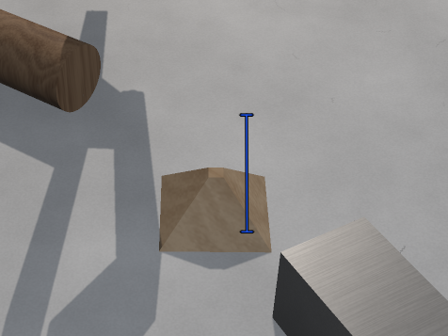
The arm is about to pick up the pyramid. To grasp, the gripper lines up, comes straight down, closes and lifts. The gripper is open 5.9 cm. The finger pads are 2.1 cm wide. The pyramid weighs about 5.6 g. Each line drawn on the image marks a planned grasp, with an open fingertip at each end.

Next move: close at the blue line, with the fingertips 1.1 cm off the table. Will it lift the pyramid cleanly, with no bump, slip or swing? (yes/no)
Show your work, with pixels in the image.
Open fingertips: (246, 231) and (246, 114)
Way in: clear.
The fingers overlap it by 0.7 cm from their tips.
They meet a corner or a slope.
That's too steep for friction to hold.
Answer: no
